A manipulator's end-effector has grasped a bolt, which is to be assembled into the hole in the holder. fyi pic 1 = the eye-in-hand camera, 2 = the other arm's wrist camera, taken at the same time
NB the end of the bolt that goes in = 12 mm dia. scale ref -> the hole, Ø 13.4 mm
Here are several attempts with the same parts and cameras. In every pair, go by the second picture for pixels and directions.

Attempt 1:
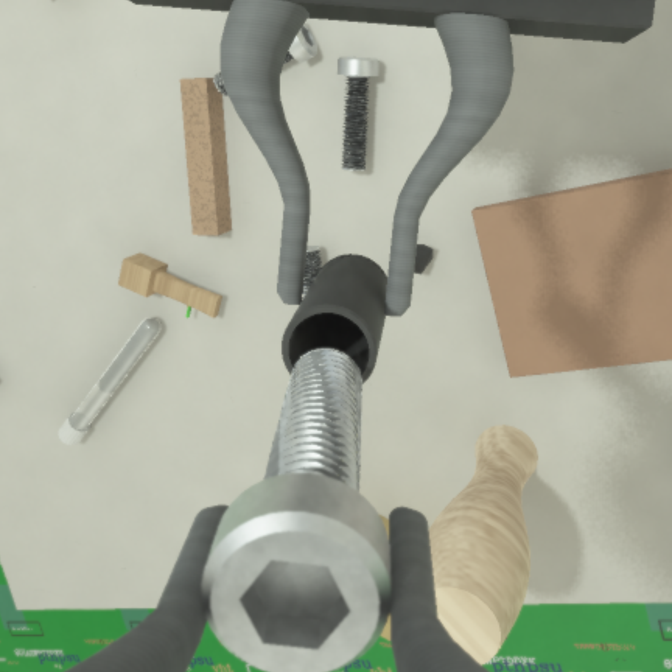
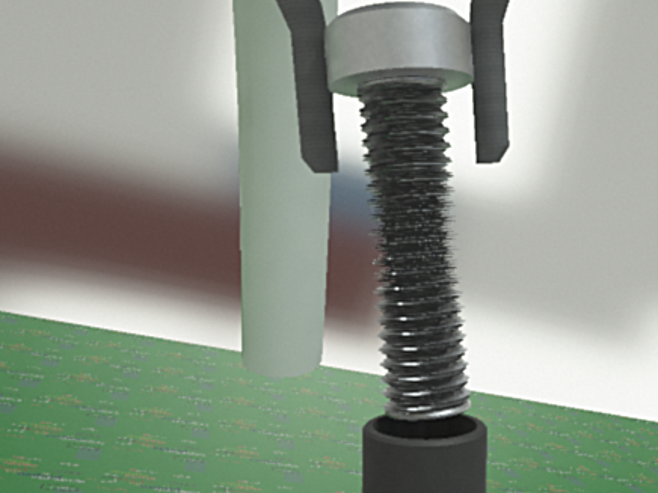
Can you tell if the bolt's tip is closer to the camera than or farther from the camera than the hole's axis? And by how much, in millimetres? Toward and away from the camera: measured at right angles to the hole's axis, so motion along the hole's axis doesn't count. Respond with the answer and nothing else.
4.7 mm farther

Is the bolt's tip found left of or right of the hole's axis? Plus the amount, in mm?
0.4 mm right

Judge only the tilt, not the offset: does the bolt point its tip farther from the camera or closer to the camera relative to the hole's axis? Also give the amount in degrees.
0.6° closer

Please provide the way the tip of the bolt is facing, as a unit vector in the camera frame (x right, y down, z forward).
[0.08, 0.99, 0.08]

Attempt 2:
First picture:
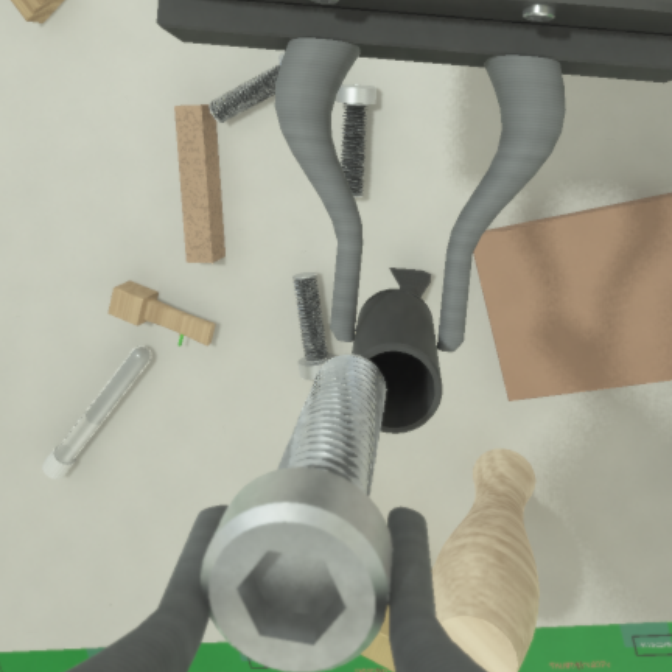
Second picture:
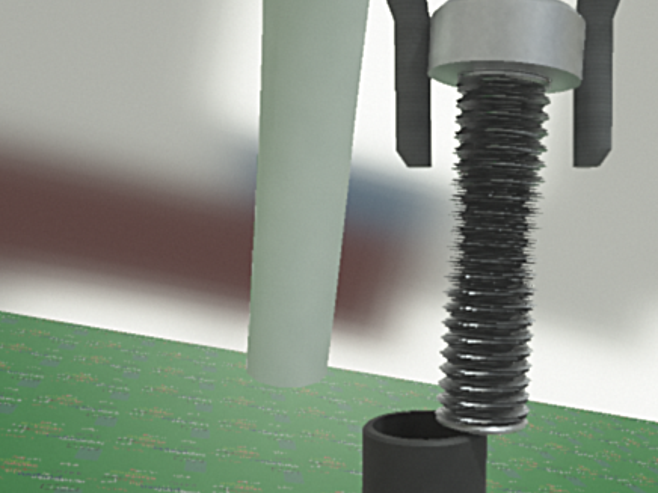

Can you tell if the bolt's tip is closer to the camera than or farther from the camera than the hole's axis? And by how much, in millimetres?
0.3 mm closer

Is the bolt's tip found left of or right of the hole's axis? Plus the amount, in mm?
7.1 mm right

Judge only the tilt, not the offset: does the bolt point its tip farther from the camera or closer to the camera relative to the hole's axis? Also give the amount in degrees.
0.1° closer

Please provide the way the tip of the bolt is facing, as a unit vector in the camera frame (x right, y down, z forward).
[-0.06, 0.99, 0.08]

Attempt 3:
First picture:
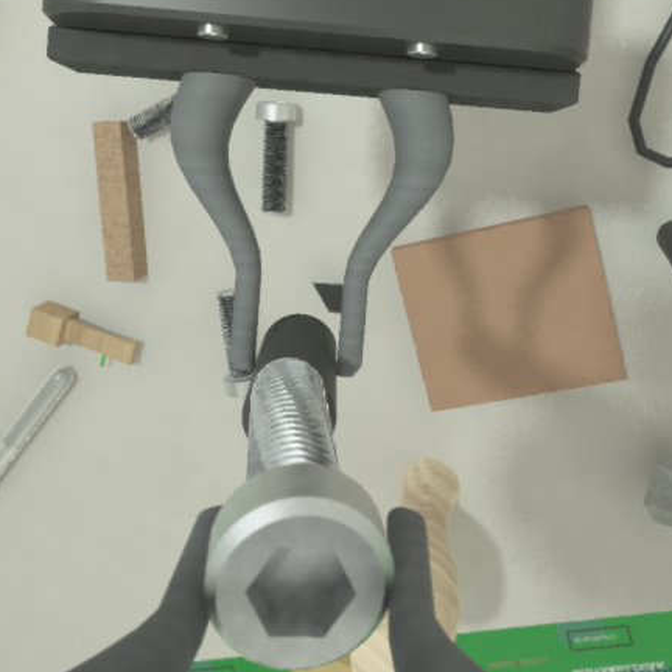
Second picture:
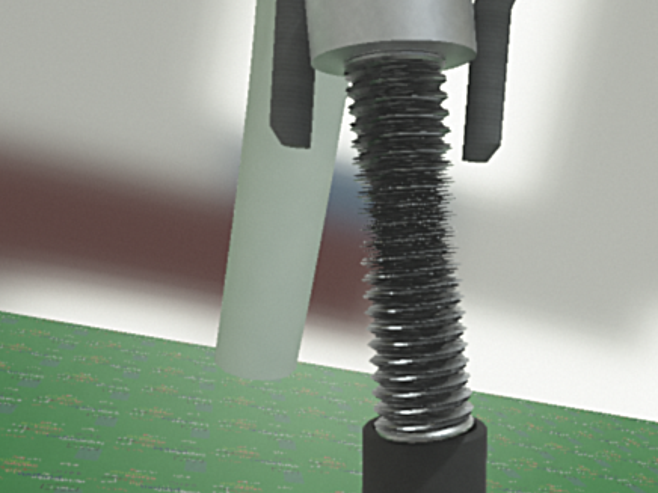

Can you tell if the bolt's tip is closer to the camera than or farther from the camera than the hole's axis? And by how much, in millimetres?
5.3 mm closer

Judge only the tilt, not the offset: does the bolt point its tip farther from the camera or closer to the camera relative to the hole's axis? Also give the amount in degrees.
0.7° farther

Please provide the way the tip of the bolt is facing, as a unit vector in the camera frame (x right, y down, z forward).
[0.07, 0.99, 0.10]

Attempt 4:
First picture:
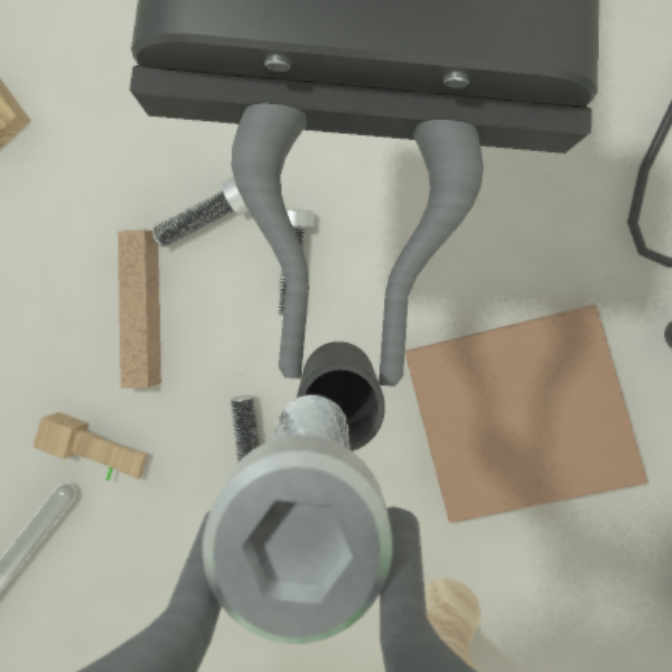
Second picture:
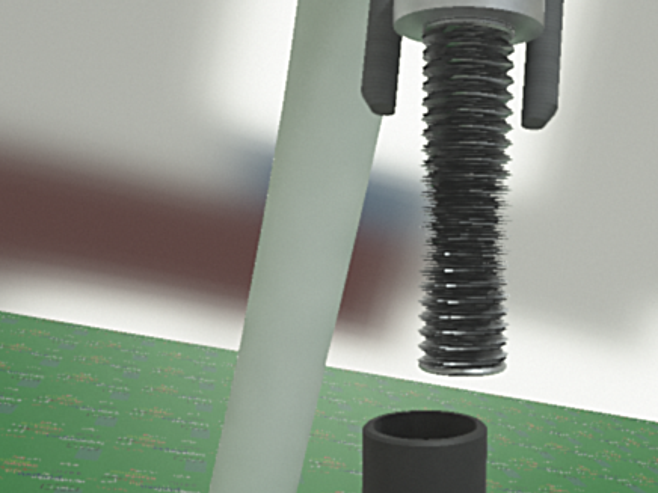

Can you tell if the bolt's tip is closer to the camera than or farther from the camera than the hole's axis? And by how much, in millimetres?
2.2 mm farther

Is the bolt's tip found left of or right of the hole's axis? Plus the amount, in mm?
4.7 mm right

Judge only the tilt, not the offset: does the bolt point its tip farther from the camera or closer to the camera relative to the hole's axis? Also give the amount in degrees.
0.0°

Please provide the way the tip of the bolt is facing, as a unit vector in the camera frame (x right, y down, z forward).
[-0.02, 1.00, 0.09]

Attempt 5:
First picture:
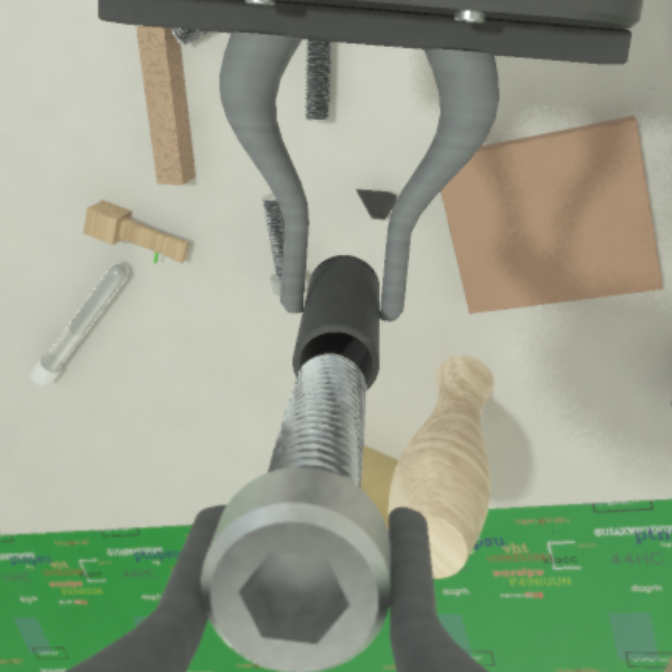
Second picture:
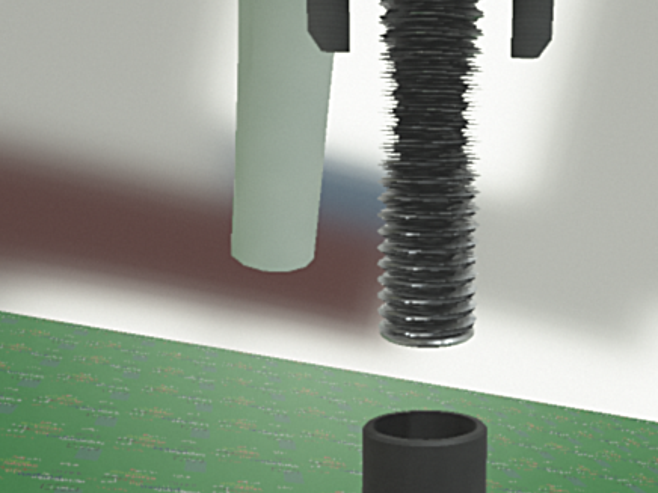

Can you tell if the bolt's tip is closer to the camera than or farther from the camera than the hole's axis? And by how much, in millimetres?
3.1 mm closer

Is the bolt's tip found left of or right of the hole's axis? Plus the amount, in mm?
0.1 mm right

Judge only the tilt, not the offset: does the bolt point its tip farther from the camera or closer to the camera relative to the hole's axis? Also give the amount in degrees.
9.2° farther

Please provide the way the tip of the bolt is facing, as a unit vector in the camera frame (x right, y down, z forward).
[-0.03, 0.97, 0.24]
